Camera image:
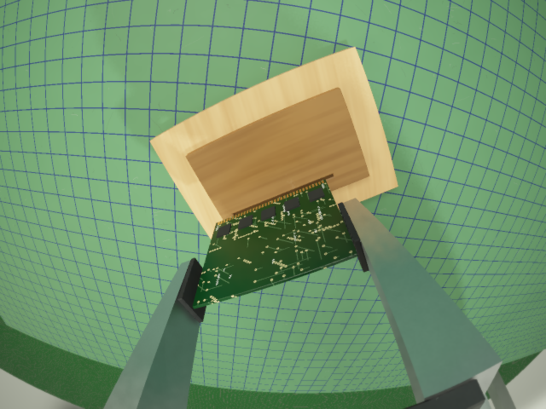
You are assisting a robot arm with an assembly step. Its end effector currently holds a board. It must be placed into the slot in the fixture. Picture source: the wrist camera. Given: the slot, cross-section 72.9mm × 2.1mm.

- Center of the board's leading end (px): [269, 202]
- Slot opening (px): [282, 195]
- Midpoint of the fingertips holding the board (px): [269, 246]
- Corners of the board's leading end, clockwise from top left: [218, 221], [322, 180], [323, 182], [219, 223]
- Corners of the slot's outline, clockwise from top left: [234, 213], [331, 174], [332, 177], [235, 216]
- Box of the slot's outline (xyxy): [234, 174, 332, 216]
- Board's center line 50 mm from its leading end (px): [269, 255]
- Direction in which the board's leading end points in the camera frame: [0.00, -0.48, 0.88]
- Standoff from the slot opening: 18 mm
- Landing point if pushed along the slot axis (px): [269, 189]
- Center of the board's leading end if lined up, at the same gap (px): [283, 209]
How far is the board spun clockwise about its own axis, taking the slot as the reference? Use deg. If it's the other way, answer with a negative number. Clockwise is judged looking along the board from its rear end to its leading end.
0
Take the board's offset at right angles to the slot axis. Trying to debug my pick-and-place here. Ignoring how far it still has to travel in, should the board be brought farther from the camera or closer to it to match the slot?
Farther
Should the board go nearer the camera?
No
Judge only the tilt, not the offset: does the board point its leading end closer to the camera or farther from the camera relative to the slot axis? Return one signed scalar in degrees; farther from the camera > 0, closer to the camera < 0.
0
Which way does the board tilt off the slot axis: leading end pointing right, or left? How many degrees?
0°
